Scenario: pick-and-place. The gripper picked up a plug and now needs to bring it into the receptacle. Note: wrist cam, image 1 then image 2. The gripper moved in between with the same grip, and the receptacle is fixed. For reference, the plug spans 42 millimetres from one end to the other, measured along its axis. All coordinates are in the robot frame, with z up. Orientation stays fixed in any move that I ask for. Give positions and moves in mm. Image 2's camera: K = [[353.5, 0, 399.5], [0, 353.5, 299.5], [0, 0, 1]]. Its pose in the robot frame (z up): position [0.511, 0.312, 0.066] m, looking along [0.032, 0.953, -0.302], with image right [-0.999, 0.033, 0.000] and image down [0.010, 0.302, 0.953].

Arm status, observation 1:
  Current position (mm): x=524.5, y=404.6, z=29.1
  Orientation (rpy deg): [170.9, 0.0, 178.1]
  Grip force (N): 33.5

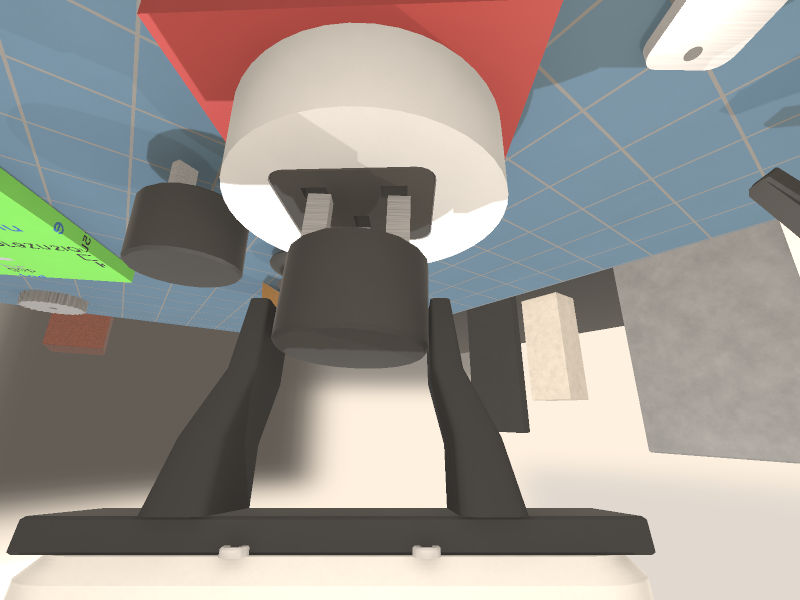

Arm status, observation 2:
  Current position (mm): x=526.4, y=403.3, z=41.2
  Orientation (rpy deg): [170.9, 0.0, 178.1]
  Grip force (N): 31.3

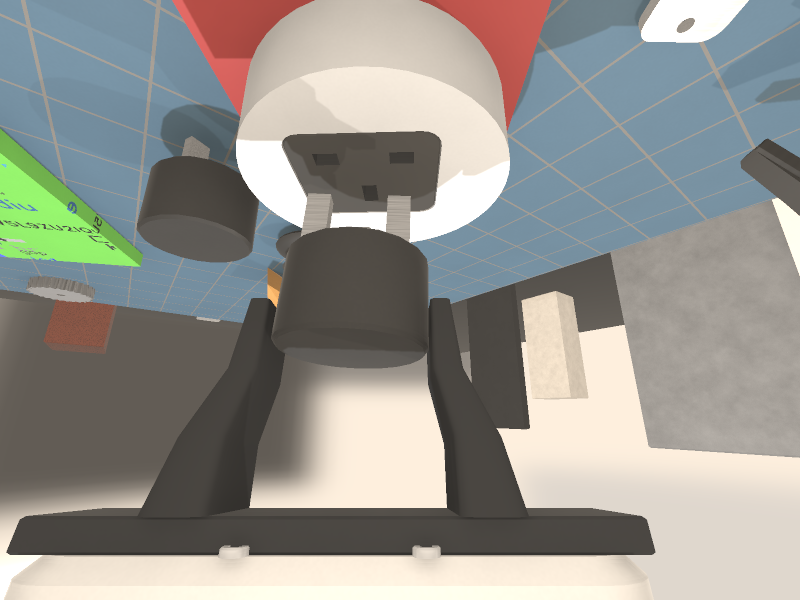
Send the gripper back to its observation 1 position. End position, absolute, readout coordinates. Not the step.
x=524.5, y=404.6, z=29.1

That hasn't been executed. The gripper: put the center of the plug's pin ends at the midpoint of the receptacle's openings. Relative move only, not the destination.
x=-1.0, y=-0.5, z=-13.9

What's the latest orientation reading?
[170.9, 0.0, 178.1]
